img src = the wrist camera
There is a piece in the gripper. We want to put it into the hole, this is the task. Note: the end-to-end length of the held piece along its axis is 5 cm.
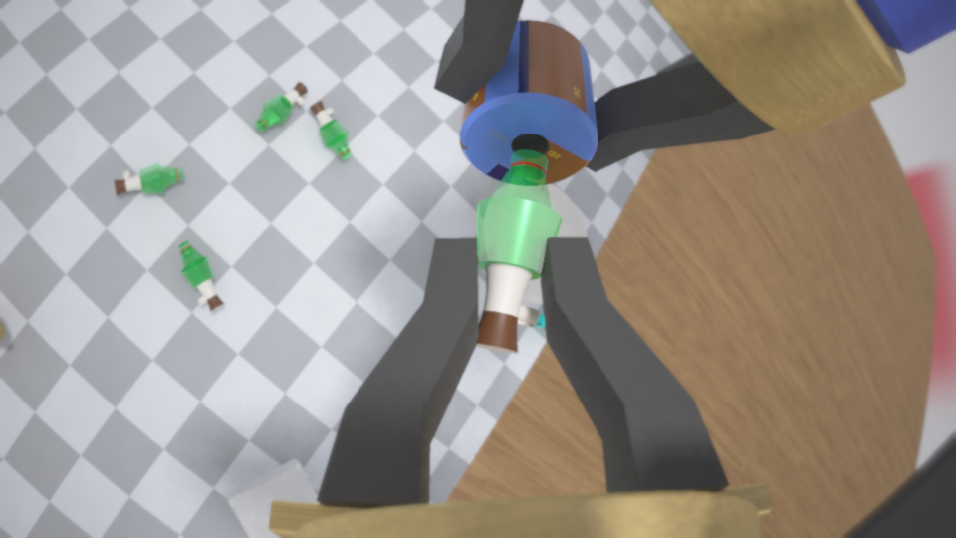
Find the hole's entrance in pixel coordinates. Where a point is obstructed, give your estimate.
[530, 146]
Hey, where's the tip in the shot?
[530, 157]
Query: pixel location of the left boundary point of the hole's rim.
[511, 146]
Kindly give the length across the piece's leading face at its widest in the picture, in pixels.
34
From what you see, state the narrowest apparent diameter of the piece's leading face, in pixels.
14
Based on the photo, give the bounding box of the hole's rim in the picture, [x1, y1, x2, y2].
[511, 134, 548, 158]
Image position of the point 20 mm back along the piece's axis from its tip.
[516, 229]
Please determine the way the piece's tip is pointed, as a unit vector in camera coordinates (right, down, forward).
[0.20, -0.96, 0.22]
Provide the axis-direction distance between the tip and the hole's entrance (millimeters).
4.0
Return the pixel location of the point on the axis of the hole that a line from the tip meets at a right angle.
[530, 157]
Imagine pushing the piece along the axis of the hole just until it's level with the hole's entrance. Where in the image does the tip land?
[530, 146]
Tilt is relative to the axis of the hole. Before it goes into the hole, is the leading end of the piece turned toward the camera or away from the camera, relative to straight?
toward
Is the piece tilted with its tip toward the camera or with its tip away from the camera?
It's tilted 15.2° with its tip toward the camera.
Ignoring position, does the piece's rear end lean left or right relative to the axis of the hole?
Left
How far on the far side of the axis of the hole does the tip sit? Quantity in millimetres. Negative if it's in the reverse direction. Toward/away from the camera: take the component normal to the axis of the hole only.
0.0
